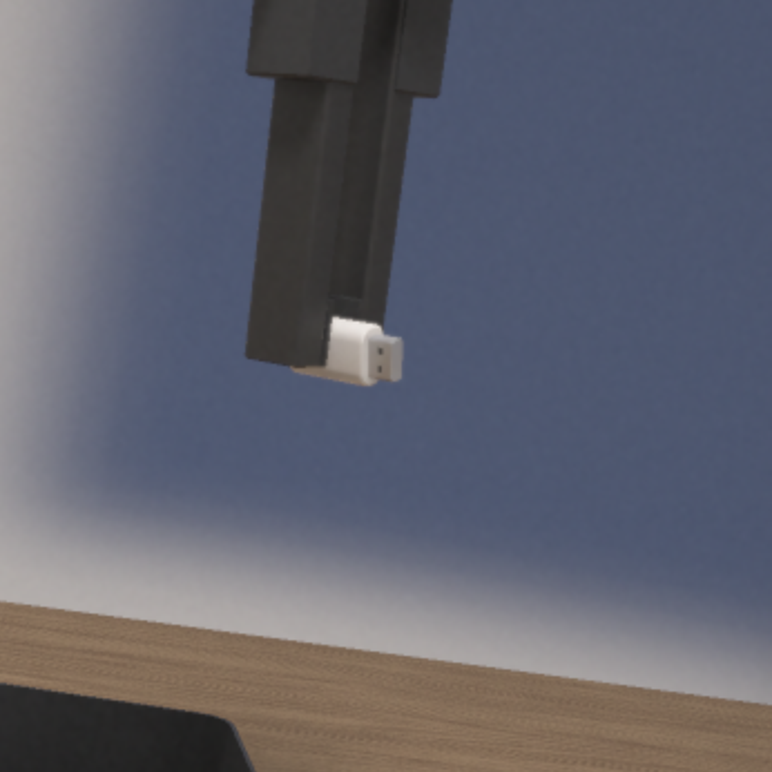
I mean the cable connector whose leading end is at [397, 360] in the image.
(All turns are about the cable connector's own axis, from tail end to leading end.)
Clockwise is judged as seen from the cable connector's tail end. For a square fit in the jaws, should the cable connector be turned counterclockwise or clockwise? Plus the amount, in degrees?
counterclockwise, 11.0 degrees
